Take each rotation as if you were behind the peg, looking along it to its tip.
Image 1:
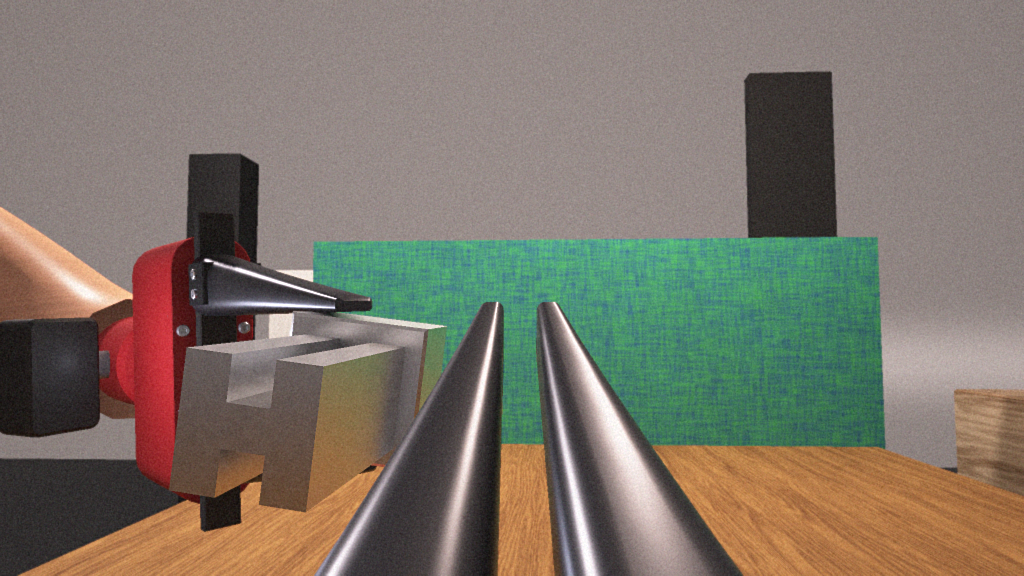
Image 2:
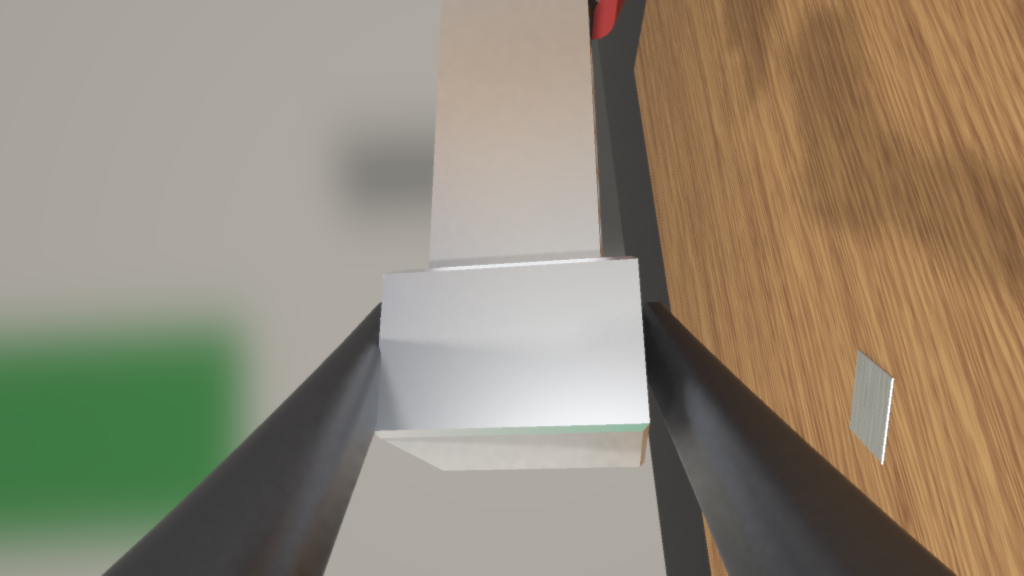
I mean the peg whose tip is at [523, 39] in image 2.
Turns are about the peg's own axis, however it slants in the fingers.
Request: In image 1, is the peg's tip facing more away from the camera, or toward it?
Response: Toward

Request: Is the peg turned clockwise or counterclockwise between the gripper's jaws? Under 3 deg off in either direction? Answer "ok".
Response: Counterclockwise

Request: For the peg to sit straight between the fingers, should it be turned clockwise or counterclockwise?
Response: Clockwise
